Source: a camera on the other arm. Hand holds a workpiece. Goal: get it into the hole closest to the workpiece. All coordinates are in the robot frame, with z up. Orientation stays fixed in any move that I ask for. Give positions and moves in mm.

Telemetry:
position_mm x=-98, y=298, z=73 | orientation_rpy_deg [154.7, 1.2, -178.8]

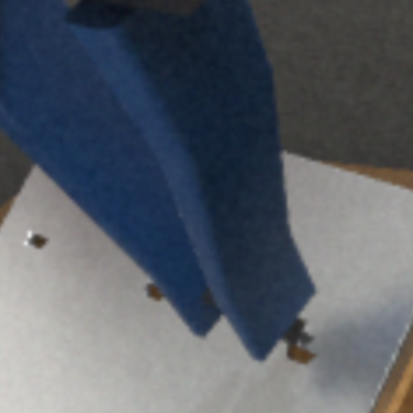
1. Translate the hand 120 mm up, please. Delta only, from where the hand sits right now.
x=0, y=0, z=120
